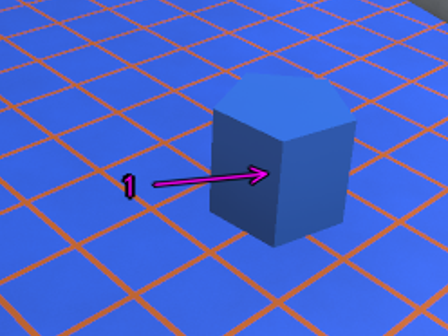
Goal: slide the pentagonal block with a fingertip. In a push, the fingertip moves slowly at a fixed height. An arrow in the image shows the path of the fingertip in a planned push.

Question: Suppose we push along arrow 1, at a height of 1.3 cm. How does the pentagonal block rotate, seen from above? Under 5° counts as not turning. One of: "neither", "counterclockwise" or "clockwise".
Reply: neither
